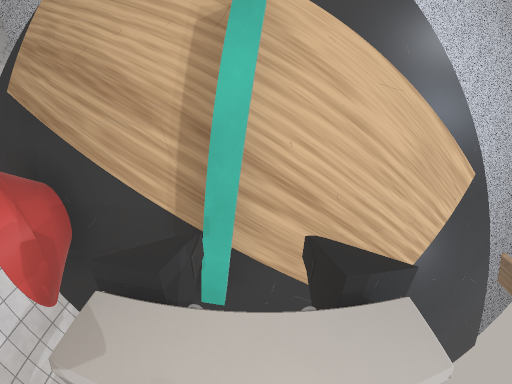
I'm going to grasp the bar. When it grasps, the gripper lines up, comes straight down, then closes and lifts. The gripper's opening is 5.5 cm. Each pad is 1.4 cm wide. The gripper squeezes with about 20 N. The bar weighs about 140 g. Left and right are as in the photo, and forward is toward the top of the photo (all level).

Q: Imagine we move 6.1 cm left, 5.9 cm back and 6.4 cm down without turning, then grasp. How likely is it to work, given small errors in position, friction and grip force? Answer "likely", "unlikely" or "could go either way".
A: unlikely

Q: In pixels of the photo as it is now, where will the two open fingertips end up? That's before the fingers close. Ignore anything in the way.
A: (162, 257) and (218, 261)

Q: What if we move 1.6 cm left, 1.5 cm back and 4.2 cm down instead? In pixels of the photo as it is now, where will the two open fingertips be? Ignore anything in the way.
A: (195, 230) and (269, 233)

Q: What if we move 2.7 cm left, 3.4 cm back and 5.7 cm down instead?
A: (190, 241) and (255, 243)

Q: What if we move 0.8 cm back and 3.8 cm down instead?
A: (215, 224) and (292, 226)

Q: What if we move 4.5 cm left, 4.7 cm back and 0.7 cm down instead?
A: (153, 290) and (227, 298)

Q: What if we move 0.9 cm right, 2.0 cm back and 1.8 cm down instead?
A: (225, 255) and (309, 256)

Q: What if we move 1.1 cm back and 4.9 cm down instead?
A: (217, 221) and (290, 223)

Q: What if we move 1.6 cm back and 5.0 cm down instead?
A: (218, 227) and (289, 228)

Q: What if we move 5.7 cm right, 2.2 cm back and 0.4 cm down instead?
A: (301, 270) and (378, 265)
